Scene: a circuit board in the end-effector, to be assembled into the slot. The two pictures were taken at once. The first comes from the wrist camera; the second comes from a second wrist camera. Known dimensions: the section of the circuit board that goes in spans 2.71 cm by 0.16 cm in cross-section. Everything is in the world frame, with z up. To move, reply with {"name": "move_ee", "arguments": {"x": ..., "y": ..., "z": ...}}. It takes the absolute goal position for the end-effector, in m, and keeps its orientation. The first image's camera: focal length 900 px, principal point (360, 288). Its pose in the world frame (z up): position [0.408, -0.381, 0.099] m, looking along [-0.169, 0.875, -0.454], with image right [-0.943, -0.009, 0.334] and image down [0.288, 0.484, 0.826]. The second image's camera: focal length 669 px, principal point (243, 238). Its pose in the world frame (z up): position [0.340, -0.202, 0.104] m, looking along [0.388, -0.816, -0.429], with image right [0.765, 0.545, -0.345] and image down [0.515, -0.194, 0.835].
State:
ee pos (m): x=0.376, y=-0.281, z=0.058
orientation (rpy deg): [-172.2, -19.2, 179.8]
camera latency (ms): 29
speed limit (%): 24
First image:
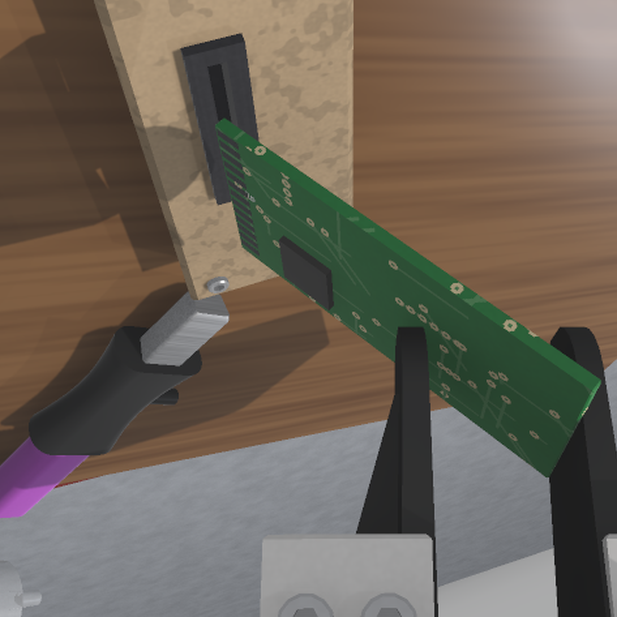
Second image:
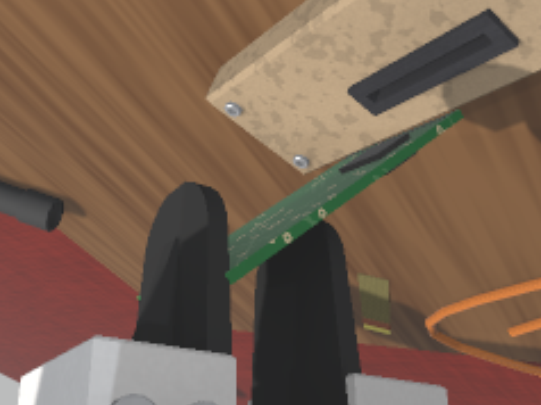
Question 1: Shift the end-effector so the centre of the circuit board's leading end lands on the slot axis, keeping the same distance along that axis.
{"name": "move_ee", "arguments": {"x": 0.373, "y": -0.277, "z": 0.058}}
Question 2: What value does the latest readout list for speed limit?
24%
